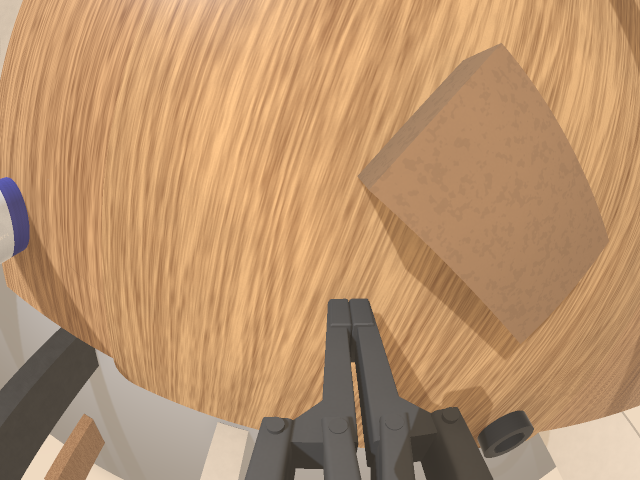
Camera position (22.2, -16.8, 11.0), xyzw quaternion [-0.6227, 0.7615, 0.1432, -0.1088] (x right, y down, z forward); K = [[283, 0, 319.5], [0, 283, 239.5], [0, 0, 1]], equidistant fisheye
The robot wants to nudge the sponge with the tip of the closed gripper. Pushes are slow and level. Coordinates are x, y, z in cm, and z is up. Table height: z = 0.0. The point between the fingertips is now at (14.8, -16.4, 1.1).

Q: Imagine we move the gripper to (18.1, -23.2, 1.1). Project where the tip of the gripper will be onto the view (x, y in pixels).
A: (494, 218)

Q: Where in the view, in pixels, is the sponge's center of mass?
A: (509, 209)

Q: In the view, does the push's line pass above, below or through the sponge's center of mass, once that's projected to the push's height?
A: Through it

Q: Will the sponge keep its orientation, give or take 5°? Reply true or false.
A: true

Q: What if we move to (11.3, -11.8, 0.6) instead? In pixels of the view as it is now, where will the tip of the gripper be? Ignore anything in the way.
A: (272, 374)
